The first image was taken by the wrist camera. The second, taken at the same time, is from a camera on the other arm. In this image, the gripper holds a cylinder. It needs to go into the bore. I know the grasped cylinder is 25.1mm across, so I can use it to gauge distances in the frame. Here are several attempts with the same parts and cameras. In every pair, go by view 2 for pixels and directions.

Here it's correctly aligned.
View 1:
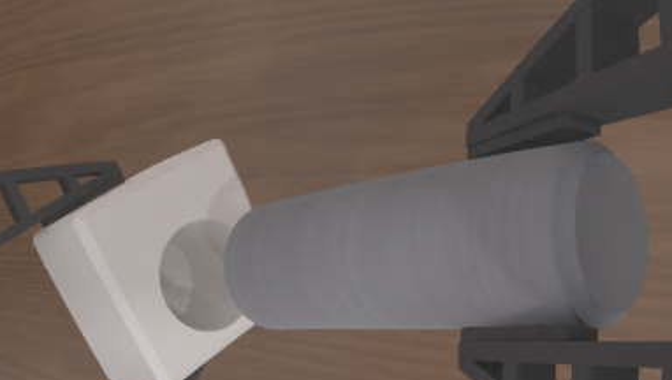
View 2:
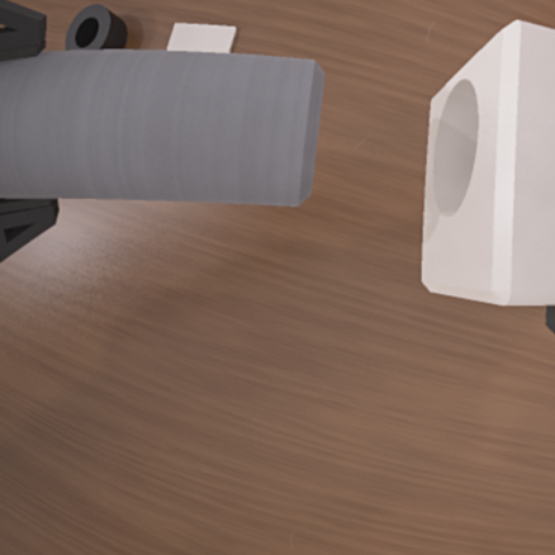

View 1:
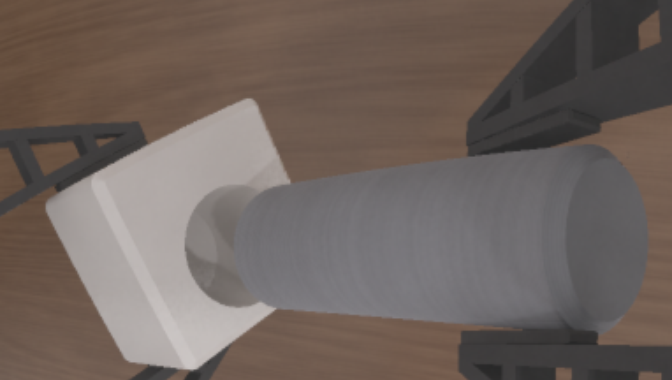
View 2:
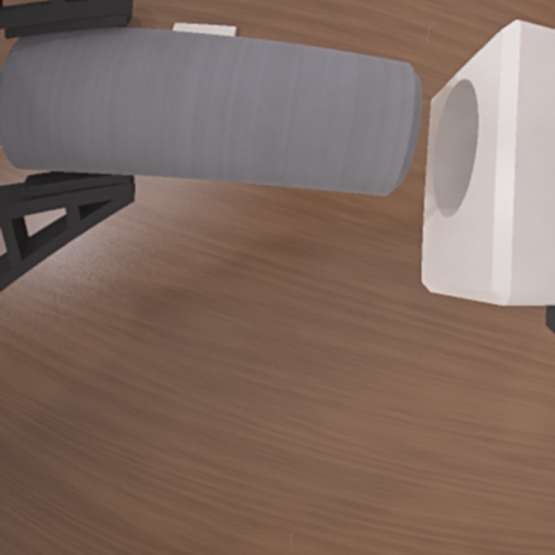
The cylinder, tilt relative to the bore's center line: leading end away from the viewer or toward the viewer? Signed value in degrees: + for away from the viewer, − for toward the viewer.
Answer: +3
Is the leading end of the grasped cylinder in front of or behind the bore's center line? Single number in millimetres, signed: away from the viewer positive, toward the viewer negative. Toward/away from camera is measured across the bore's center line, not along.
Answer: +4.6

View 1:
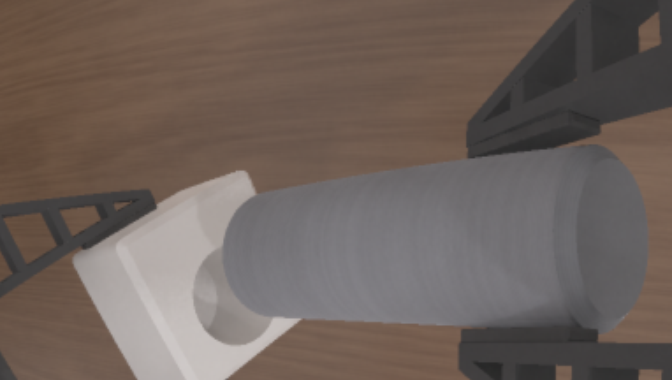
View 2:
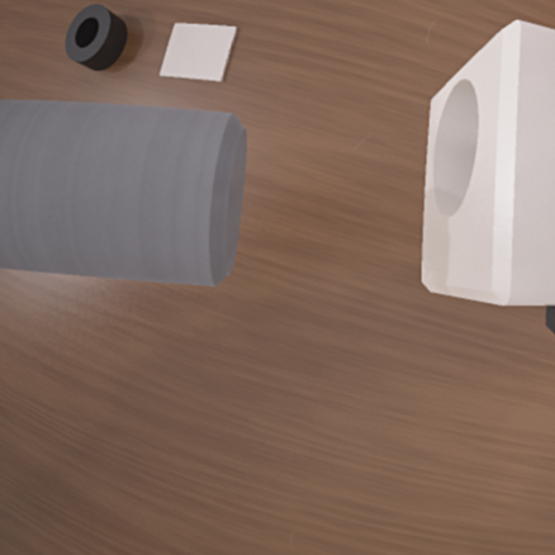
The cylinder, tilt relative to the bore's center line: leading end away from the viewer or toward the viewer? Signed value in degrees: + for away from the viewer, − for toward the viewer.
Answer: 0
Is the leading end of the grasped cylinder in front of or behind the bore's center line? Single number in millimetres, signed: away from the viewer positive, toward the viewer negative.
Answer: -12.2

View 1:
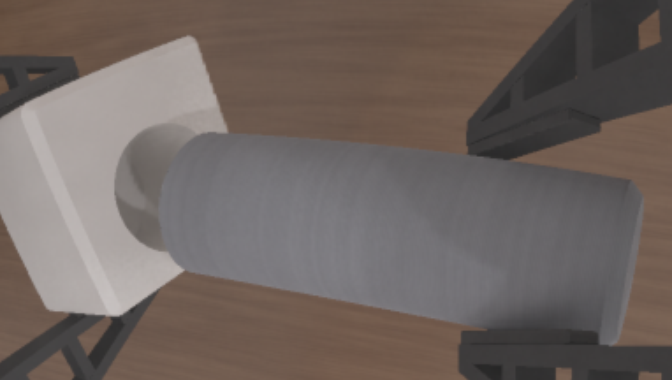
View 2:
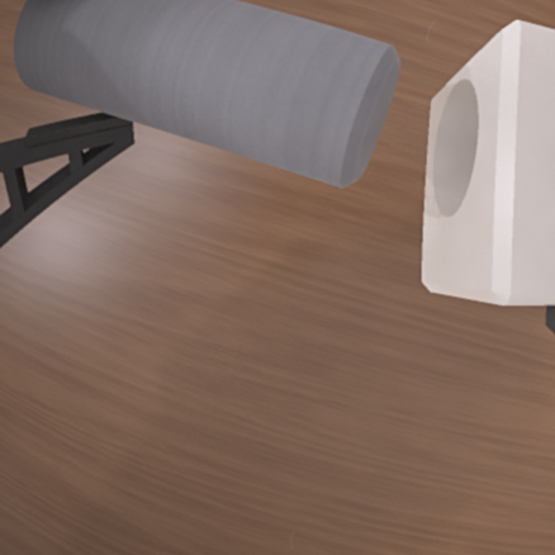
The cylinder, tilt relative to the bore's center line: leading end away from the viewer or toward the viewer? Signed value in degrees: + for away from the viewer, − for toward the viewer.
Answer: -15
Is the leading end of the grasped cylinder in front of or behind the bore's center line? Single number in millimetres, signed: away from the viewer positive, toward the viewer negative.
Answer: -4.6

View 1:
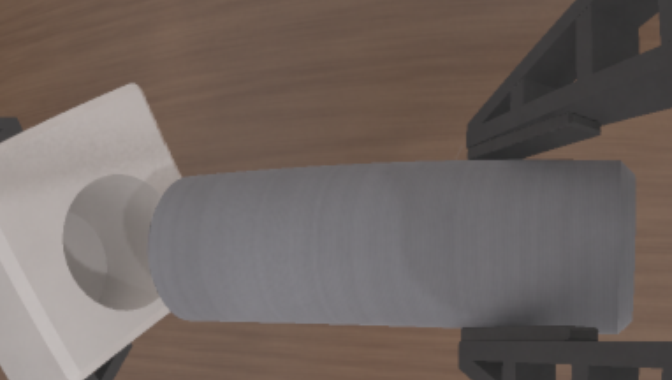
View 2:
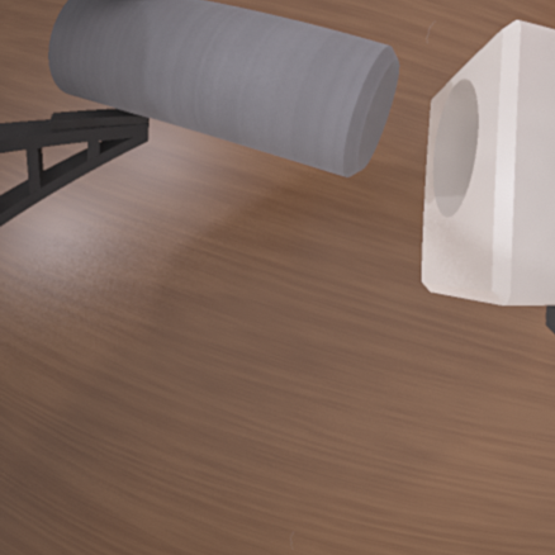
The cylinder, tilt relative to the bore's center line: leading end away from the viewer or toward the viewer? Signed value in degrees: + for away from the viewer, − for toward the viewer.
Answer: -19
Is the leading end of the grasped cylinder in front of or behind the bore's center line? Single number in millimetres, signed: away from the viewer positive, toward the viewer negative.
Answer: +3.4
